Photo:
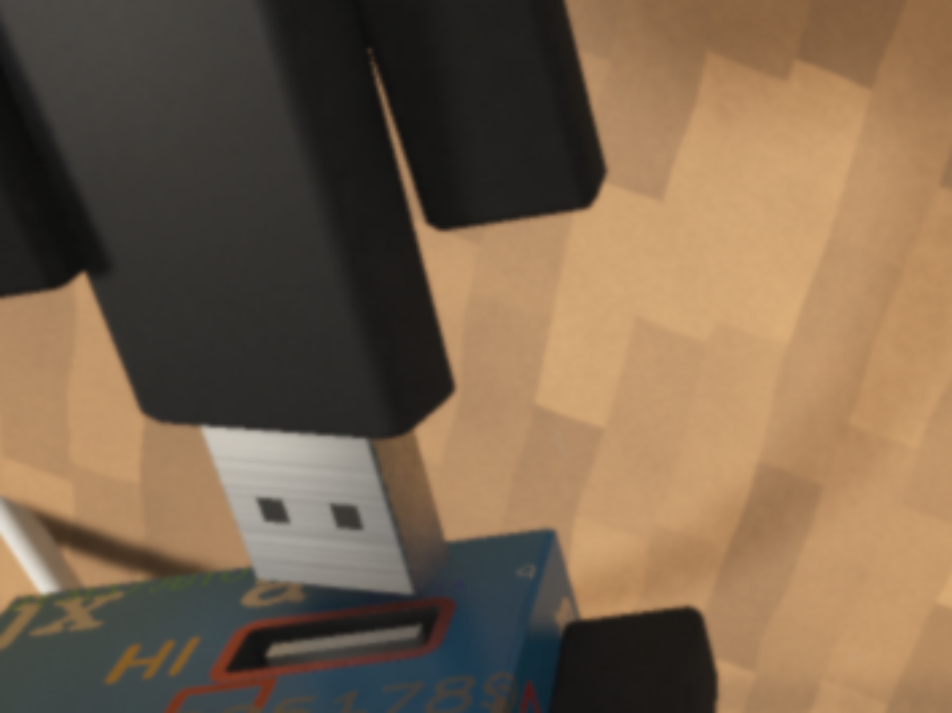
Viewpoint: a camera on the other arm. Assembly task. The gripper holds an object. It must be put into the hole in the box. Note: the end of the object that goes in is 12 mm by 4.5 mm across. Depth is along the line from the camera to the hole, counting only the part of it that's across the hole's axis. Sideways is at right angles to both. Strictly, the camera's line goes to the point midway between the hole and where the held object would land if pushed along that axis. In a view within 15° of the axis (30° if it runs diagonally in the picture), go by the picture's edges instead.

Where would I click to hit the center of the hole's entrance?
(335, 638)

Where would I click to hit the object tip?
(355, 570)

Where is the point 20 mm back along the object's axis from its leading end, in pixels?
(261, 283)

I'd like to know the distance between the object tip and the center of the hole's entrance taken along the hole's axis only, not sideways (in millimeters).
1.6 mm

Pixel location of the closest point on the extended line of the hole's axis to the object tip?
(327, 617)

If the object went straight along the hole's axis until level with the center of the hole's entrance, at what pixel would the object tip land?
(362, 591)

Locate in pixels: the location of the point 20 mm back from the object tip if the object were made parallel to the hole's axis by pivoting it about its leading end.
(245, 283)

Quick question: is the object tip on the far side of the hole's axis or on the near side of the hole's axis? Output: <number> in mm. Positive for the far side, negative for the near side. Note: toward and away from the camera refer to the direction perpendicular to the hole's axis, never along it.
5.1

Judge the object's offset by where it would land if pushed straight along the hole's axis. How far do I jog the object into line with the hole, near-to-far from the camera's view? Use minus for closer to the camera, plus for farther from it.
-5.1 mm

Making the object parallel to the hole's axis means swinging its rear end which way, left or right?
left

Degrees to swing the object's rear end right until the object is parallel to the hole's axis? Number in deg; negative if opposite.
-2

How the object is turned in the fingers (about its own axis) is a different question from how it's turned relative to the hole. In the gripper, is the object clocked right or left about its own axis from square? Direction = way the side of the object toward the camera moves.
left

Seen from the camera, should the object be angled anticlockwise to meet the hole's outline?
Yes

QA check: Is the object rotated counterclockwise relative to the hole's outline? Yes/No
No

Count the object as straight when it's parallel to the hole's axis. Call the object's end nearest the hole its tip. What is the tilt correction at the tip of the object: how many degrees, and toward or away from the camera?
2° toward the camera

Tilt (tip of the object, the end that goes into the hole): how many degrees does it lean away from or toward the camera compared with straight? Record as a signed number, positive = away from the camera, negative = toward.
2°
